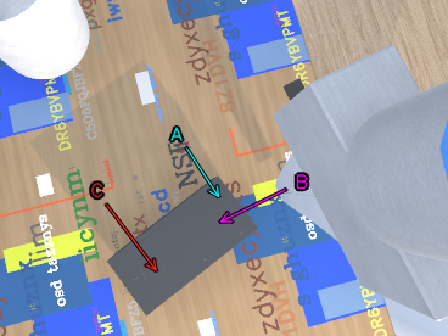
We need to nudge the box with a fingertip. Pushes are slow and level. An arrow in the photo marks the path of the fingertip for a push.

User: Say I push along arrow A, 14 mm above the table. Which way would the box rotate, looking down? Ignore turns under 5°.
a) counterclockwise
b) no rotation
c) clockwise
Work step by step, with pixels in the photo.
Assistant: The push goes from (186, 148) to (218, 196).
In the photo, it goes mostly down.
The center of mass is at (182, 241).
The push's line passes right of the center of mass.
Pushing down, right of the center of mass, turns it clockwise.
Answer: c
